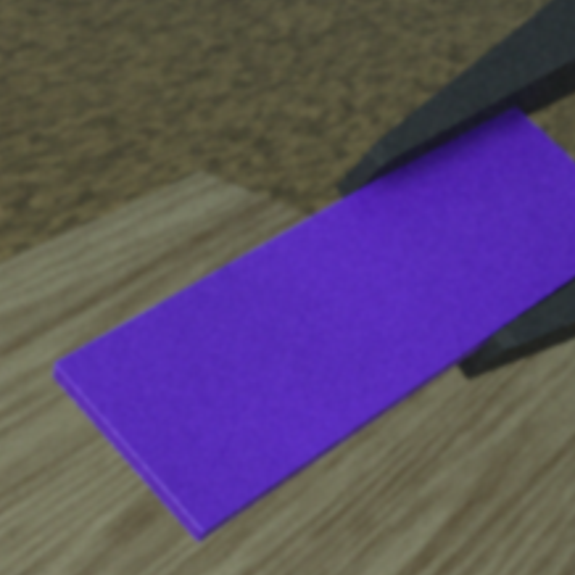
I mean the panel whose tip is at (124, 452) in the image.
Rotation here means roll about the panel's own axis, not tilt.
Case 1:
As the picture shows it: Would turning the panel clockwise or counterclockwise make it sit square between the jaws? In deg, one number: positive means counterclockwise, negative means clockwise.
-14
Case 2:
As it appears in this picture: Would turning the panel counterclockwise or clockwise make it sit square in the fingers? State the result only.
clockwise
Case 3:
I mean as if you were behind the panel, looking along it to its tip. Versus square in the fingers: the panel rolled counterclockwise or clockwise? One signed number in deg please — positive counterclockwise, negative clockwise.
-14
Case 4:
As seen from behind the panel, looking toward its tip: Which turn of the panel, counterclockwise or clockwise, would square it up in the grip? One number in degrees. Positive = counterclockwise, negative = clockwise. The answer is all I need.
14
